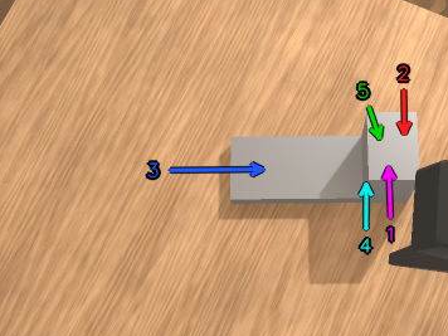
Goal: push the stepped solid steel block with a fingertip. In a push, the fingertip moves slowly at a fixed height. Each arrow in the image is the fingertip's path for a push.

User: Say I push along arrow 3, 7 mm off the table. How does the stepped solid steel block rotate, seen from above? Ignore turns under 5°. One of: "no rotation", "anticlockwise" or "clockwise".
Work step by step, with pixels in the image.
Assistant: The push goes from (171, 170) to (262, 169).
In the image, it goes mostly right.
The center of mass is at (352, 163). Projected to the push's height, it's at (351, 169).
The push's line passes through the center of mass.
Pushing right, through the center of mass, slides it with almost no turn.
Answer: no rotation
